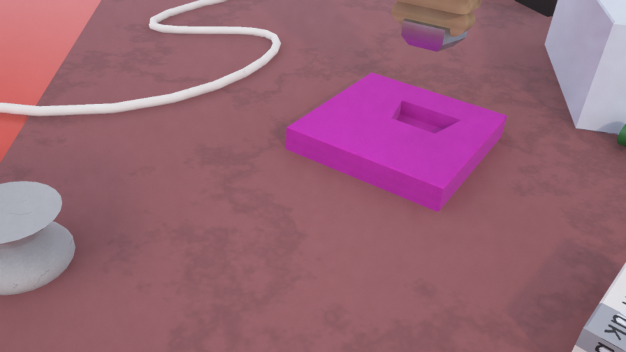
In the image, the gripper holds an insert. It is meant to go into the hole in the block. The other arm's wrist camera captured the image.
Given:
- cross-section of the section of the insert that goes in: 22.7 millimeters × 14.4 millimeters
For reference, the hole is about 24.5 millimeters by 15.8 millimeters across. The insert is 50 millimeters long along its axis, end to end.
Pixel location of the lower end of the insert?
(428, 44)

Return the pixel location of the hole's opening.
(422, 117)

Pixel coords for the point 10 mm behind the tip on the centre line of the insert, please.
(432, 18)

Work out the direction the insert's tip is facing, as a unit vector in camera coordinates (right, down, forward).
[-0.05, 0.85, 0.52]

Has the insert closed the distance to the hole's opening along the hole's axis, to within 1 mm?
no

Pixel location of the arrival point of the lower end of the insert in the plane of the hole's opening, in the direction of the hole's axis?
(418, 98)

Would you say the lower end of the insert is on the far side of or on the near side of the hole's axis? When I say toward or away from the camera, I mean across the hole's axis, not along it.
far side

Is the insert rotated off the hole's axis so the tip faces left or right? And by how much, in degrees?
1 degree right

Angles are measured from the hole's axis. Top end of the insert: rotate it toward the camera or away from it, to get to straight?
Toward

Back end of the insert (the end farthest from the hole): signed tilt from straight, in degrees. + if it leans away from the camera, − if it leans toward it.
3°
